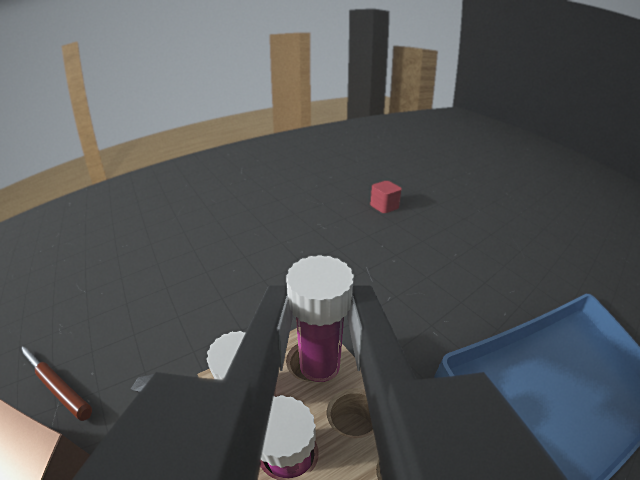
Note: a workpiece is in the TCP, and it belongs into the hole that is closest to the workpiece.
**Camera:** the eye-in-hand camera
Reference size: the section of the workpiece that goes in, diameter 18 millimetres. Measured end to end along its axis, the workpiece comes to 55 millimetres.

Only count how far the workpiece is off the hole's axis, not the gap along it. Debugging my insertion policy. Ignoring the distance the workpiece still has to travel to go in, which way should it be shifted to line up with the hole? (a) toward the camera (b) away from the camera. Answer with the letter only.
b

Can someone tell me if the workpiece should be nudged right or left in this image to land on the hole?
It should be nudged left.
